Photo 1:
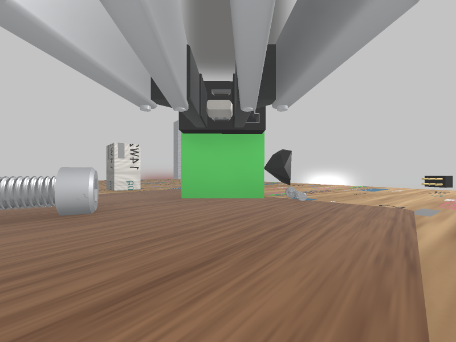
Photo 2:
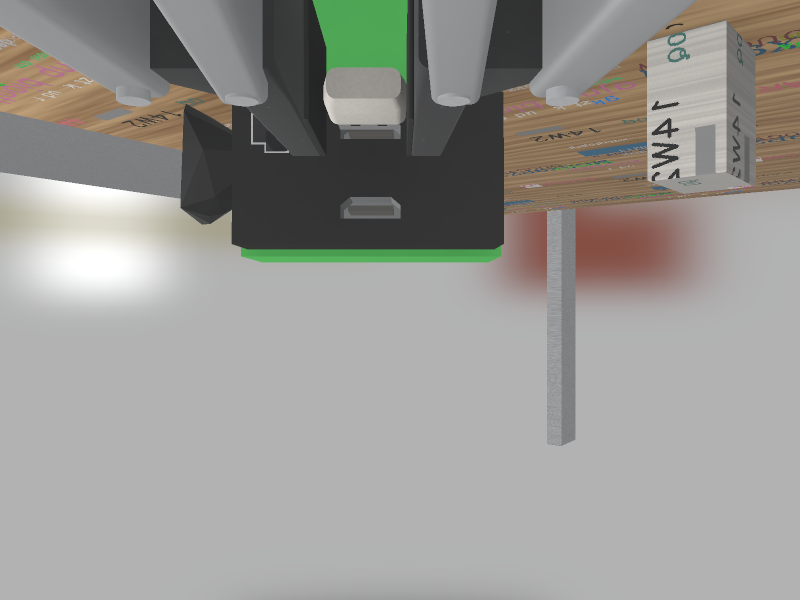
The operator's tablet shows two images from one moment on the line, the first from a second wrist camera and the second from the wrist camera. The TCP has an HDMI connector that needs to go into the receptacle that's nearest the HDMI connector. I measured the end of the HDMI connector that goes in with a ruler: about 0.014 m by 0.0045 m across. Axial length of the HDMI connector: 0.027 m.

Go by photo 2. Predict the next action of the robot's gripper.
It's lined up and straight, so push it straight in.
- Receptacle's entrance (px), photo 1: x=221, y=118
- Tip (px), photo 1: x=220, y=116
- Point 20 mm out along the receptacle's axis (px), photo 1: x=220, y=110
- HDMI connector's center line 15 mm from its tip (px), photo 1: x=219, y=110
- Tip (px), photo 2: x=369, y=120
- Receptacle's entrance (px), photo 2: x=370, y=128
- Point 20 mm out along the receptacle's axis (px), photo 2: x=365, y=103
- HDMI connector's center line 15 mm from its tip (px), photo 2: x=366, y=101
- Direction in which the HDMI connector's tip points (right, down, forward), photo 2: [0.00, 0.00, 1.00]
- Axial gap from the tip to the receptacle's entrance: 6 mm
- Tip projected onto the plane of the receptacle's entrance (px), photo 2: x=371, y=127
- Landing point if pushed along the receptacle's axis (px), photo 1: x=221, y=118
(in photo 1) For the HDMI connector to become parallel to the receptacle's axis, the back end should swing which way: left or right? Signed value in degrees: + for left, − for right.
-0.4
